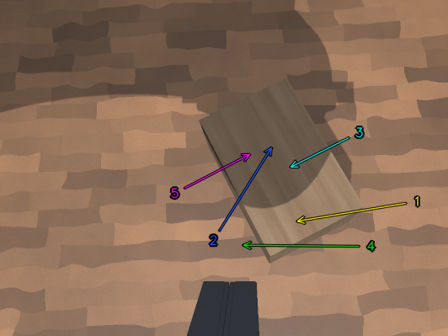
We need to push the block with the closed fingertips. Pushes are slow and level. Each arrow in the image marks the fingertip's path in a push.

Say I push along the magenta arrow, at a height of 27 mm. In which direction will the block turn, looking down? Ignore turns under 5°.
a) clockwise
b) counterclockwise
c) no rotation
a
